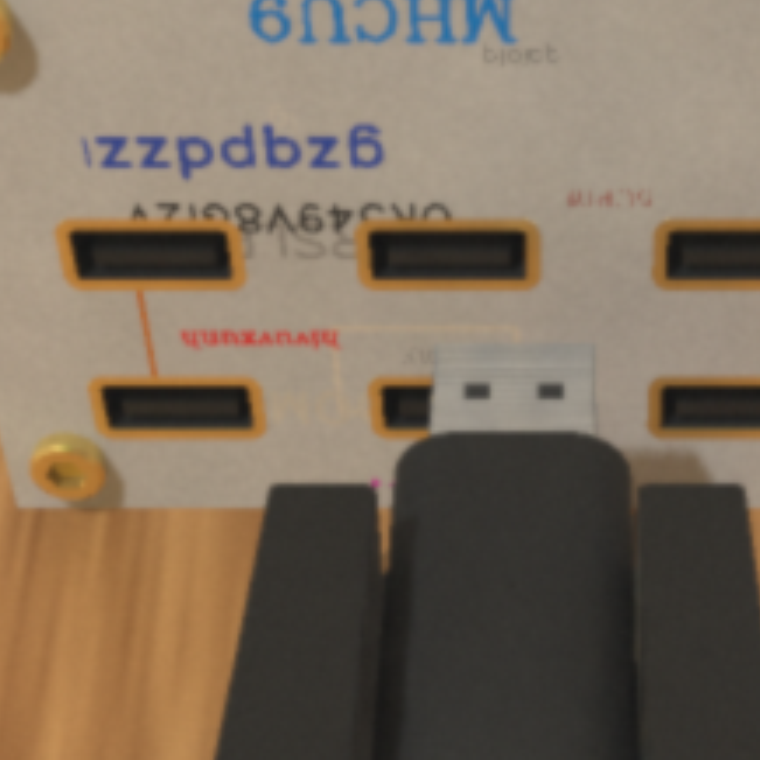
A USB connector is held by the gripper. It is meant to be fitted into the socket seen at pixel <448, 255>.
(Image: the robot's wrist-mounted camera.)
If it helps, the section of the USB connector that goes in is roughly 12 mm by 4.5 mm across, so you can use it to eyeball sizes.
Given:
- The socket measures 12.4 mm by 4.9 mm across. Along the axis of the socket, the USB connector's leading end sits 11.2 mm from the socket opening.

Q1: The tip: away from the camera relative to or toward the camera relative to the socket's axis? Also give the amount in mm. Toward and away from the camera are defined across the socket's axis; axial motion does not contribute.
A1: away, 1 mm
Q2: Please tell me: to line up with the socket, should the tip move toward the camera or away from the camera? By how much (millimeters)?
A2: toward, 1 mm
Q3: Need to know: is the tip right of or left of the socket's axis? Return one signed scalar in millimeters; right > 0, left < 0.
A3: 6
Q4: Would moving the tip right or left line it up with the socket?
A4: left
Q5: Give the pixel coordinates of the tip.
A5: (515, 364)
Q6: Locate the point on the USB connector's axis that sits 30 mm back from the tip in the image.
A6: (508, 658)
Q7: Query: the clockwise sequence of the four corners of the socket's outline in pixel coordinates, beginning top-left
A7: (367, 229), (526, 229), (527, 280), (371, 280)
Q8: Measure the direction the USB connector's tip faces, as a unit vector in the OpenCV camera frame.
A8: [0.00, -0.73, 0.68]
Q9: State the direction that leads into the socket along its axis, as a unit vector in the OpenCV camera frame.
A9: [0.00, -0.73, 0.68]
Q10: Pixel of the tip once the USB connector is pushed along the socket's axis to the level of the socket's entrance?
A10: (518, 272)
